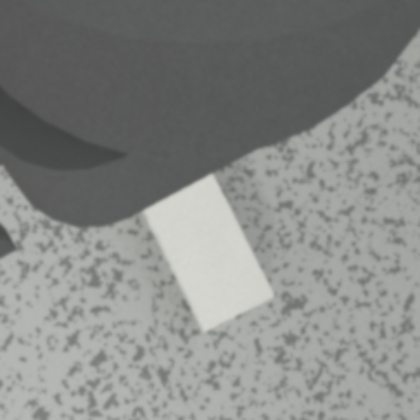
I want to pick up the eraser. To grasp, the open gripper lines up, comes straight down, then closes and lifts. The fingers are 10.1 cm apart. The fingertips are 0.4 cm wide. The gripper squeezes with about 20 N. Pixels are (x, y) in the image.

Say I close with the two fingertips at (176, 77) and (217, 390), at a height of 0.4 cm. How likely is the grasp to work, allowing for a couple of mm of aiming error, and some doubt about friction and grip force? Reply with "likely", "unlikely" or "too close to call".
likely
